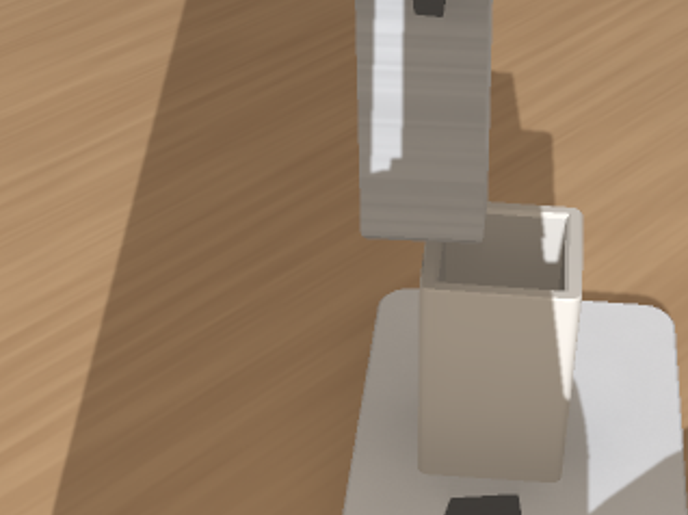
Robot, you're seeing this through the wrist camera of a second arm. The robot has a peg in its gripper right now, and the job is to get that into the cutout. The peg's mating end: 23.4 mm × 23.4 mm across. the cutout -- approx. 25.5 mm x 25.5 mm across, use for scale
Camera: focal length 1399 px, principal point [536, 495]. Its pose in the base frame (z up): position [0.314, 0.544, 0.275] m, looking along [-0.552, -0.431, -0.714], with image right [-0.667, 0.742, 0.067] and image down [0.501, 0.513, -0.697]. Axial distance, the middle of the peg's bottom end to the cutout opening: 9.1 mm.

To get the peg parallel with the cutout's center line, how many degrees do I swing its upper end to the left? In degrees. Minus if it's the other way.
-1
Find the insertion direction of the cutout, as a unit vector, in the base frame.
[0.00, 0.00, -1.00]
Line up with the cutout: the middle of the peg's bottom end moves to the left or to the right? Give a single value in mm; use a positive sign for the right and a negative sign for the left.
15.9
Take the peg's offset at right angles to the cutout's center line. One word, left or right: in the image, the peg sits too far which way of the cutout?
left
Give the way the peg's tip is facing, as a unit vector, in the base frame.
[0.16, 0.18, -0.97]
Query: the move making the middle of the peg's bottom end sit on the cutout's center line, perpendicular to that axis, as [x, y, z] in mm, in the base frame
[-14.7, 8.1, 0.0]
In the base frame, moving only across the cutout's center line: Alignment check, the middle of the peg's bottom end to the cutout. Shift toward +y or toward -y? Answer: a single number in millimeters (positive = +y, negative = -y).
8.1
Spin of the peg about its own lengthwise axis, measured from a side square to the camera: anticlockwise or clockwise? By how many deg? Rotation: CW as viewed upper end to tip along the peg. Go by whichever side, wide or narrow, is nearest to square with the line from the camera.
Clockwise, 4°
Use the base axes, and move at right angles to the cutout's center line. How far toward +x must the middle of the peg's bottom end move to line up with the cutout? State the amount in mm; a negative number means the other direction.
-14.7
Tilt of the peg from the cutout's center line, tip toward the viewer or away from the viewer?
Toward
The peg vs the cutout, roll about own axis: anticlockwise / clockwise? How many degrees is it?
0°
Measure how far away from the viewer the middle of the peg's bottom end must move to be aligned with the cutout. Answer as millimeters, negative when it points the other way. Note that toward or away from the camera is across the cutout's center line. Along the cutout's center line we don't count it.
5.3
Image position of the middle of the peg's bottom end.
[426, 221]
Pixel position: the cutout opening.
[504, 246]
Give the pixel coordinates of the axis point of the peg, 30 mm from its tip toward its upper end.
[426, 69]
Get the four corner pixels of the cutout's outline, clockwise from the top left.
[447, 207], [565, 215], [564, 288], [437, 279]
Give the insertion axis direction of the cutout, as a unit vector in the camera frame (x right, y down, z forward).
[-0.07, 0.70, 0.71]
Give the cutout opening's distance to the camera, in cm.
29.5 cm
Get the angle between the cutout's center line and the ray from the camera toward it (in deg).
54°
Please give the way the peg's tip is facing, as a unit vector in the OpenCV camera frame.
[-0.04, 0.85, 0.53]
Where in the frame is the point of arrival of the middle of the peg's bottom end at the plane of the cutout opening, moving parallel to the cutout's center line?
[426, 258]
